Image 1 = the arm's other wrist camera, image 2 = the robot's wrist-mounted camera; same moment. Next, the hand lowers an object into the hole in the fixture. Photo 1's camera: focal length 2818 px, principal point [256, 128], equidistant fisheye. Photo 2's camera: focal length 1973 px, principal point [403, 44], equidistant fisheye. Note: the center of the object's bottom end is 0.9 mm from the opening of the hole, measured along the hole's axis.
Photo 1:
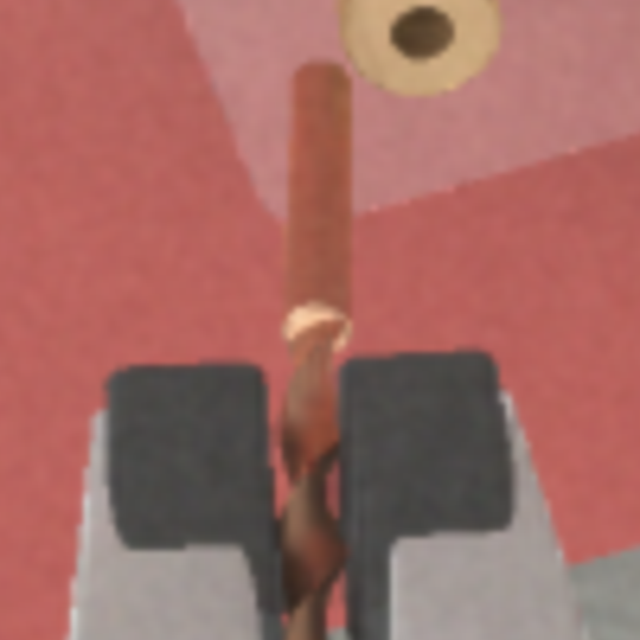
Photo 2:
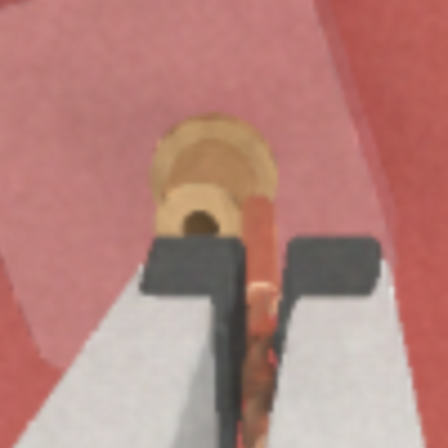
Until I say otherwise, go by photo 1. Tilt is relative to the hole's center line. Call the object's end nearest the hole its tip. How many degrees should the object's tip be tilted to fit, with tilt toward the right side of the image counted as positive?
-4°

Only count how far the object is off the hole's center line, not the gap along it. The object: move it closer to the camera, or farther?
Closer

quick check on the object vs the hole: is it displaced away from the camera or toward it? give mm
away from the camera, 2 mm

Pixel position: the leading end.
[322, 81]

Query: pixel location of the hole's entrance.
[422, 33]

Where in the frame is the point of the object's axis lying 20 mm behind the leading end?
[317, 310]

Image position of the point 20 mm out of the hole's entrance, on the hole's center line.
[460, 256]

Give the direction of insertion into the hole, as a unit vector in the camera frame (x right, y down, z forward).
[-0.05, -0.58, 0.81]

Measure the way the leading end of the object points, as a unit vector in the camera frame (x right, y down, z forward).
[0.03, -0.59, 0.81]

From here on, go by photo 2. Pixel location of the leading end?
[257, 209]

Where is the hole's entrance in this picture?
[200, 228]

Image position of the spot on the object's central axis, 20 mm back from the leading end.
[260, 292]

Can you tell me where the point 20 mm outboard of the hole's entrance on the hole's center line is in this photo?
[178, 312]

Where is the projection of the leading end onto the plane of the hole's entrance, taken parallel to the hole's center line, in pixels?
[258, 206]

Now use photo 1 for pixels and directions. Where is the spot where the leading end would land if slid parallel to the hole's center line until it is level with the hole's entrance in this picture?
[321, 72]

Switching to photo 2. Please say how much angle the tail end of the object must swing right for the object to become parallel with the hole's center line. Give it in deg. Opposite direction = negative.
-4
